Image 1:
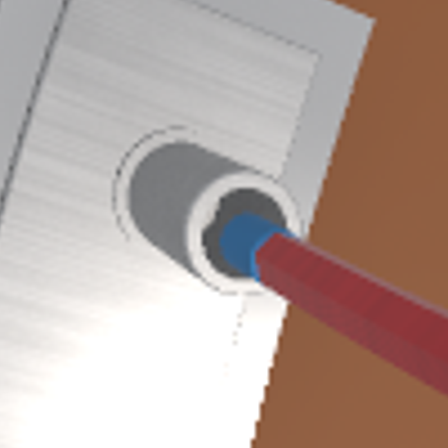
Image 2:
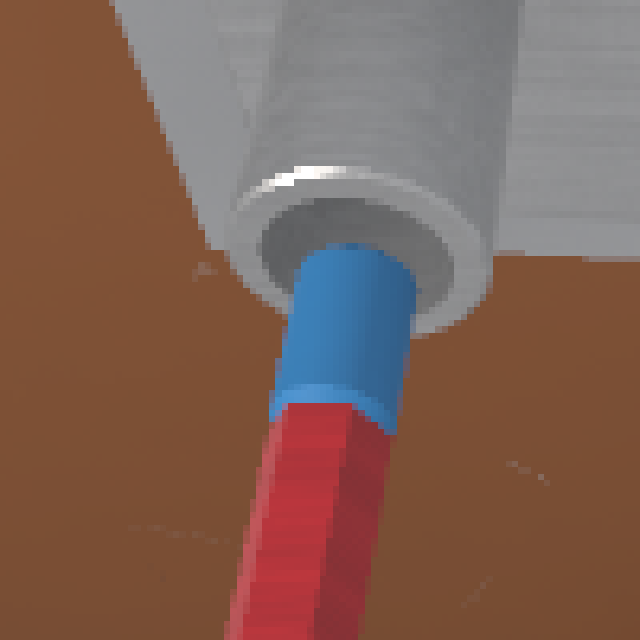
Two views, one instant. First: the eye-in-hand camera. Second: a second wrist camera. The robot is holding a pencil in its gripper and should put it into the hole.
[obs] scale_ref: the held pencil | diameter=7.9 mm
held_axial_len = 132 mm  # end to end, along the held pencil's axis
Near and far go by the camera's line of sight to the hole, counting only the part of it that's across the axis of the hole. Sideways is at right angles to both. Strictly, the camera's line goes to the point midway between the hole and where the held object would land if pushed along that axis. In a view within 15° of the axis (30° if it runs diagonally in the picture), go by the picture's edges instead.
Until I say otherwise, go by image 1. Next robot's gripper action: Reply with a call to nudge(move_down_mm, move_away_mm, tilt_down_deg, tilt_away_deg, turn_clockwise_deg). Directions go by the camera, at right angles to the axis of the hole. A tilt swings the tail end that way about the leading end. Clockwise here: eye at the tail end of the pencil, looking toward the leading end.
nudge(-0.7, 0.4, 0, 0, 0)
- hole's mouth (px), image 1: (245, 234)
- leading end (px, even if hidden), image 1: (244, 240)
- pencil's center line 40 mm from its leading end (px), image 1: (379, 315)
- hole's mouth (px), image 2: (356, 262)
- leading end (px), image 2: (359, 272)
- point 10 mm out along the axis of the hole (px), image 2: (334, 380)
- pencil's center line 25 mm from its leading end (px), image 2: (298, 599)
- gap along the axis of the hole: 1.5 mm
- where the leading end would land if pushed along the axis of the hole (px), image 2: (362, 256)
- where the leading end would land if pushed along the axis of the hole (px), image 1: (240, 238)
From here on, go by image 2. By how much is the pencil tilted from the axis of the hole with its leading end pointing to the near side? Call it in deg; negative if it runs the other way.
0
